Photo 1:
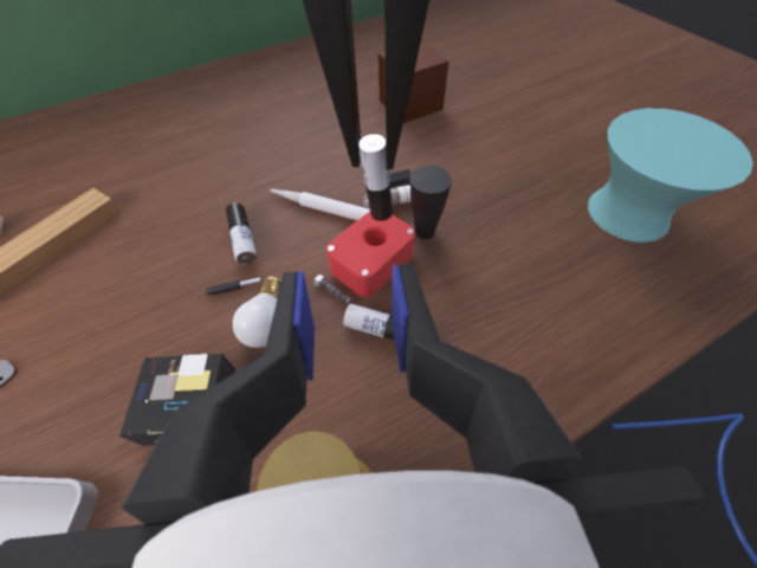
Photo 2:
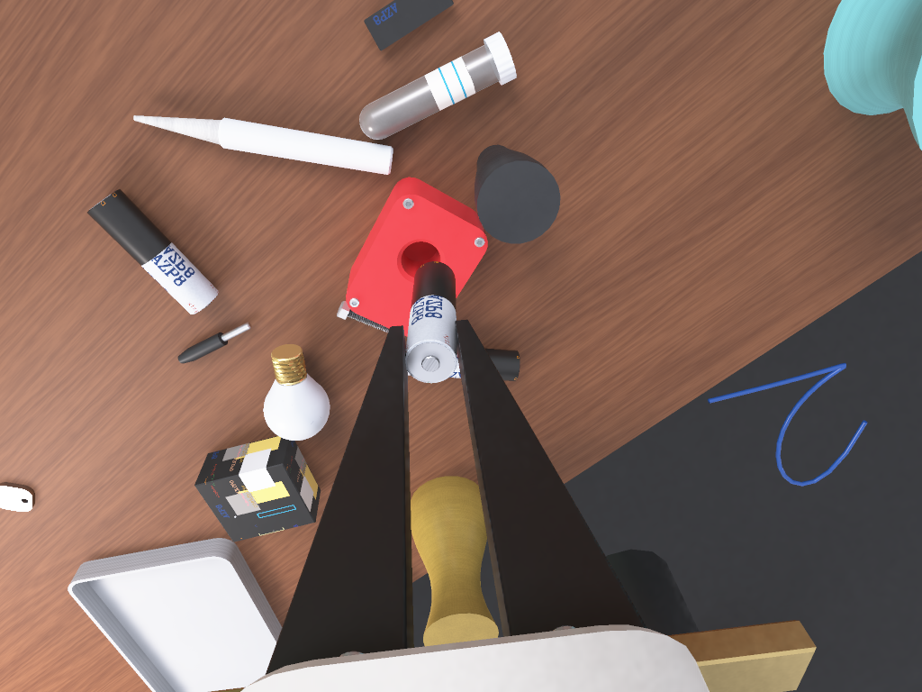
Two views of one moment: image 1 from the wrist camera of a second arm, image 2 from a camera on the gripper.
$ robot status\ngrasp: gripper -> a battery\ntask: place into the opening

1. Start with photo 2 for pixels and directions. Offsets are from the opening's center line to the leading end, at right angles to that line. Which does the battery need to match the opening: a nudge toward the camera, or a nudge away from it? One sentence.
It needs a nudge away from the camera.
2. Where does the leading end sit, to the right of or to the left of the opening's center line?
right
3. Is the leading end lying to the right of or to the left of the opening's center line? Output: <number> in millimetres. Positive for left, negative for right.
-5.4
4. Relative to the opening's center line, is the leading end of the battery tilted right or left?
right
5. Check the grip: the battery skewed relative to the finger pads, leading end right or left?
right
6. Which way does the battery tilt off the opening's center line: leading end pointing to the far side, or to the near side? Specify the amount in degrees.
near side, 1°
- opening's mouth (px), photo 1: (375, 236)
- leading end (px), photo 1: (381, 213)
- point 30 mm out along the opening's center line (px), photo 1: (374, 210)
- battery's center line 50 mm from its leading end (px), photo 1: (374, 161)
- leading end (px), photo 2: (434, 279)
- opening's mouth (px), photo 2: (421, 262)
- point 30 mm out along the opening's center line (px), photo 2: (423, 288)
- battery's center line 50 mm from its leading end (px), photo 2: (431, 339)
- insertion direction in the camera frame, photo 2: [-0.09, -0.52, 0.85]
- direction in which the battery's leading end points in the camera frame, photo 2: [-0.02, -0.54, 0.84]
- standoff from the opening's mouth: 25.9 mm
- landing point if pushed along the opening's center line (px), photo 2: (432, 257)
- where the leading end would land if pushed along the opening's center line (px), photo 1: (382, 235)
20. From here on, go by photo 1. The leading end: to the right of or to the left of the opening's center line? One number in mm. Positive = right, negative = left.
5.6
